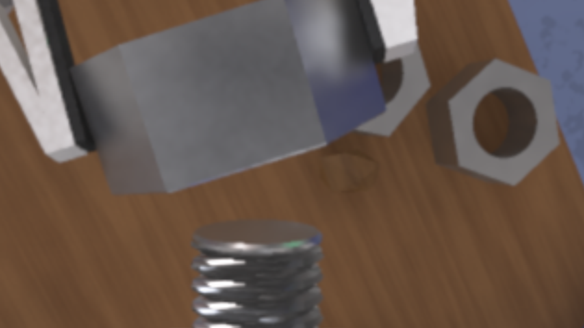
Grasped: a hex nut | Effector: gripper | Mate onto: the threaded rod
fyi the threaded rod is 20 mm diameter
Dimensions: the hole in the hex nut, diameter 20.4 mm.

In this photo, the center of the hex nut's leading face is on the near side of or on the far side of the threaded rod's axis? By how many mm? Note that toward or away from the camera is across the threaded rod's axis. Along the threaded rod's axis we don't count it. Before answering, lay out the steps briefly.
Leading end at [248, 154], threaded rod at [256, 231]
Gap along the axis ≈ 12.9 mm
Pushed straight on, it lands at [248, 252]
Its miss has a component of 21.3 px to the near side
Scale that way ≈ 1.53 px/mm
Offset = 21.3 / 1.53 = 13.9 mm
Answer: Near side, 13.9 mm
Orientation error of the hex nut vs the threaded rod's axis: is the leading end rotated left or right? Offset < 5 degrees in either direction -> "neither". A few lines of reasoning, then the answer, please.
Leading end at [248, 154]
10 mm back along its center line: [225, 79]
If it were straight, that would be at [248, 75]
The difference has a component of 23.2 px left
At about 7.92 px/mm, that's 23.2 / 7.92 = 2.9 mm
Its back end leans asin(2.9 / 10) = 17° that way, so its leading end points right
Answer: Right
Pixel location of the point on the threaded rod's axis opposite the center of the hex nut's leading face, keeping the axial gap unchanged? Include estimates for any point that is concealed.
[256, 143]
